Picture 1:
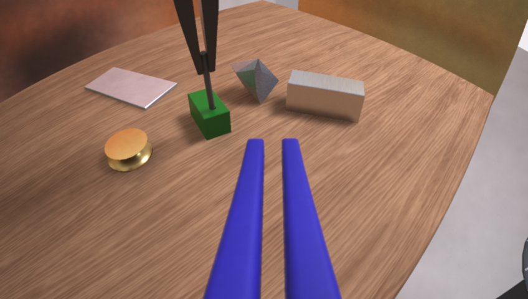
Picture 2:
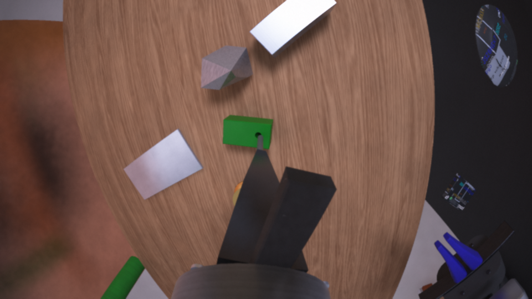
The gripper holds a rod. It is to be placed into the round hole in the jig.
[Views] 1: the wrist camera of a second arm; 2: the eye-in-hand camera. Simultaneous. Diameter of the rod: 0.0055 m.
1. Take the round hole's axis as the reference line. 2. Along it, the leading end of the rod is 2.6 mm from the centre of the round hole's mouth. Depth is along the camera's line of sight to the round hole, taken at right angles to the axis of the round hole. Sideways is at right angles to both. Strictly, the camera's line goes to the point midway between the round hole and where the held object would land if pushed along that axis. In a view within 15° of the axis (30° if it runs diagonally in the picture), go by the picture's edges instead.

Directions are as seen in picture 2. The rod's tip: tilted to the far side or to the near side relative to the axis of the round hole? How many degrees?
near side, 3 degrees
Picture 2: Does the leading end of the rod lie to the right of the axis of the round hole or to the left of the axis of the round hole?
right
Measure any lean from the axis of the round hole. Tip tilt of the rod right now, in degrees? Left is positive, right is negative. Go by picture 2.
+8°
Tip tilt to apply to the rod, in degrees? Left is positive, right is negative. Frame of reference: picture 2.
-8°
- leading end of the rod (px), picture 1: (212, 107)
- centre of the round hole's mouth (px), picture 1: (212, 107)
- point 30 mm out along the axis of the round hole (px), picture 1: (209, 79)
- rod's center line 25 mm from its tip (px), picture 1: (208, 86)
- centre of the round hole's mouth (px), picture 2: (258, 135)
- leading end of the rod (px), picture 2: (260, 137)
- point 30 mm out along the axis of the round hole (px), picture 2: (253, 145)
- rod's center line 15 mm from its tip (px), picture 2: (260, 144)
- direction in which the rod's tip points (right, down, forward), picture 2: [0.00, -0.43, 0.90]
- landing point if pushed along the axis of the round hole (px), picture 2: (260, 136)
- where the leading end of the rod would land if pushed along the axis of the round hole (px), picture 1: (212, 109)
